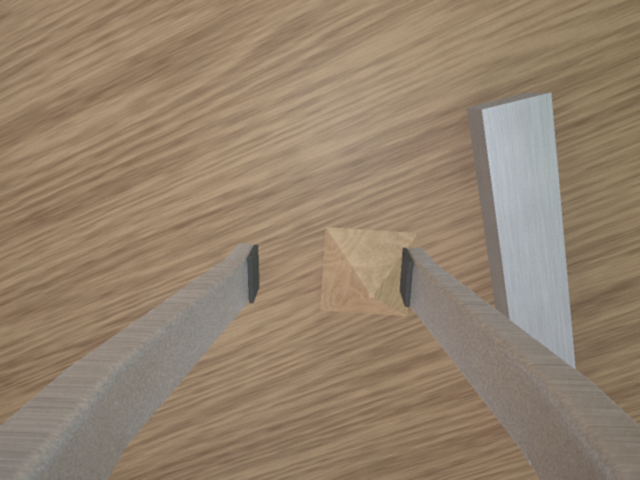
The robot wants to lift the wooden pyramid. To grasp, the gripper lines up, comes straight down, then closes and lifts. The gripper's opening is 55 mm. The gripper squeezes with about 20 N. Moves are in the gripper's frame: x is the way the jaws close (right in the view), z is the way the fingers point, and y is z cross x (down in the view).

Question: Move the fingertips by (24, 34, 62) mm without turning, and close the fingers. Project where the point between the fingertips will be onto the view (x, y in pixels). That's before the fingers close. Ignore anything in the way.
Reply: (372, 284)

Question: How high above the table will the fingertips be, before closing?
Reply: 20 mm

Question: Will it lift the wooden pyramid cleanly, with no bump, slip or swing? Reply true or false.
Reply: false
